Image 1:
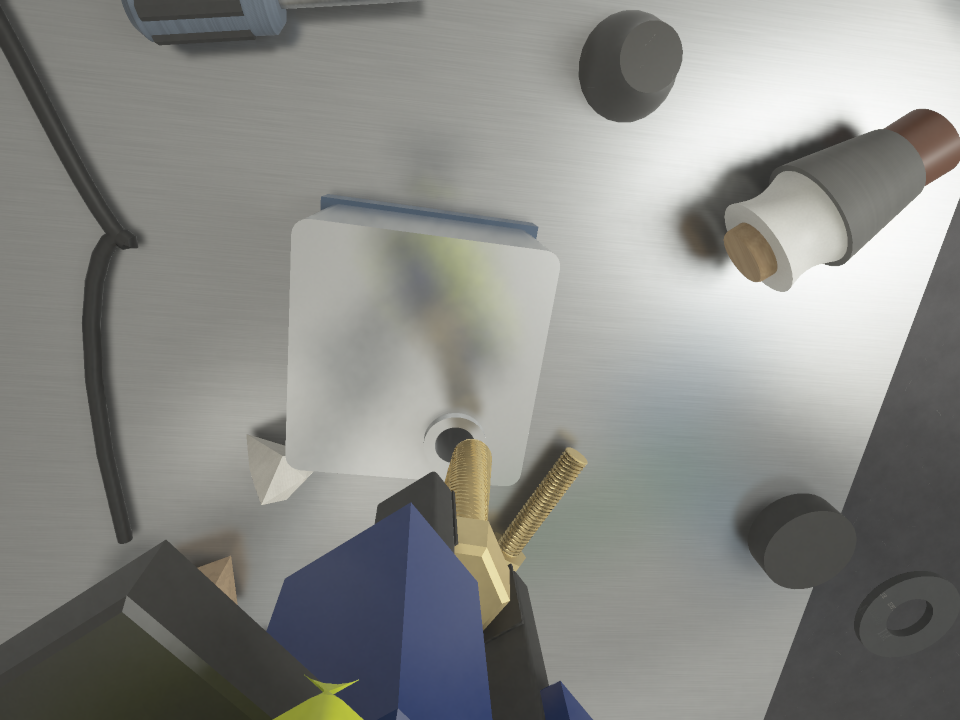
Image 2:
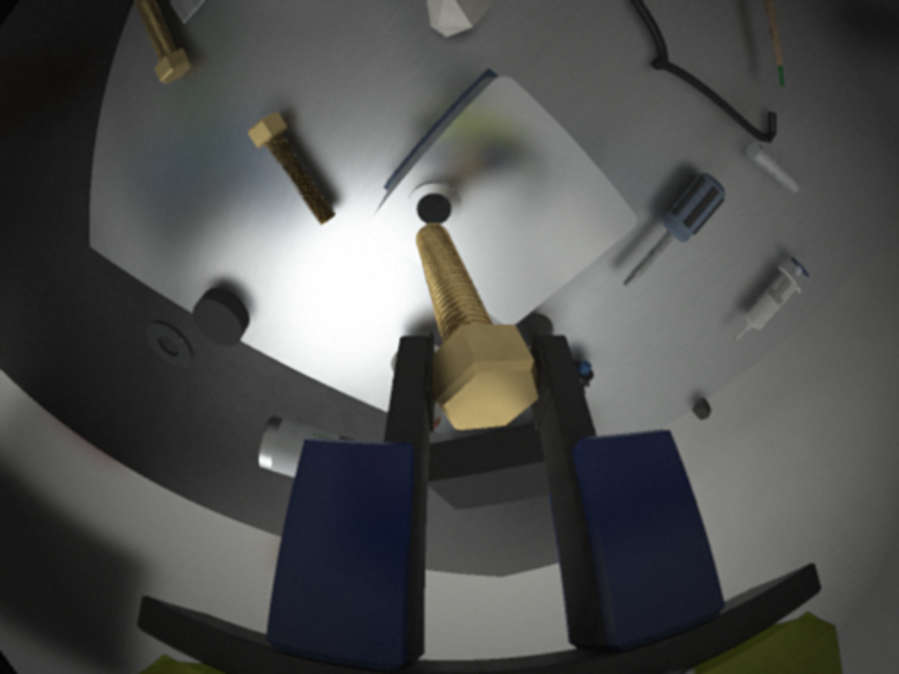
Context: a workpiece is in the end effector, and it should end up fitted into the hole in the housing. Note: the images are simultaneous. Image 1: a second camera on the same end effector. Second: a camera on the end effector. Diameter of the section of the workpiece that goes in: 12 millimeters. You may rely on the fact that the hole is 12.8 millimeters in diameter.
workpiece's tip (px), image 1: (472, 457)
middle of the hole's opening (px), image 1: (455, 445)
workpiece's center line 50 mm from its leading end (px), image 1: (457, 540)
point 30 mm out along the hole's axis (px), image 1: (459, 499)
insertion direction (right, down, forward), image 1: [-0.08, -0.35, 0.93]
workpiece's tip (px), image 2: (432, 238)
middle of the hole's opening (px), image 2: (433, 209)
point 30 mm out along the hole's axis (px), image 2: (428, 247)
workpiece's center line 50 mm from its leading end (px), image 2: (468, 334)
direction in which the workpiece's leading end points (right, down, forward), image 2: [-0.24, -0.65, 0.72]
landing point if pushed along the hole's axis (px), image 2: (434, 223)
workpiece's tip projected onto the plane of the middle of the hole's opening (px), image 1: (469, 436)
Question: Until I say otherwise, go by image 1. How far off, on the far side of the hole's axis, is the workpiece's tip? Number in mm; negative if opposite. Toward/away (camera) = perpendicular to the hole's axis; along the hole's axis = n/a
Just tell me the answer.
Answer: -2.5
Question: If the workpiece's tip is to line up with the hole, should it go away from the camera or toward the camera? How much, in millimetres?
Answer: away, 2.5 mm
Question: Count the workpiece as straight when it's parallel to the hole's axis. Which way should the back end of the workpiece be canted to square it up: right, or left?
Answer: It should be canted right.
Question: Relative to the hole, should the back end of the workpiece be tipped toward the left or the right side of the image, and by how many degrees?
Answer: Toward the right side, 6 degrees
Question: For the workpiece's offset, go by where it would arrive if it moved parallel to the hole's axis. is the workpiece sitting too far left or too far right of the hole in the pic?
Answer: too far right
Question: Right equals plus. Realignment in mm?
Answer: -4.8 mm
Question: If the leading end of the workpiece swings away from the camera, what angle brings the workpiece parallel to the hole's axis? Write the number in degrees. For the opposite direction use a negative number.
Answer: -11
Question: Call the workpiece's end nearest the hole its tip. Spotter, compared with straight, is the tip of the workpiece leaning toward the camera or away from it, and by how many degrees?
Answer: Away from the camera, 11°
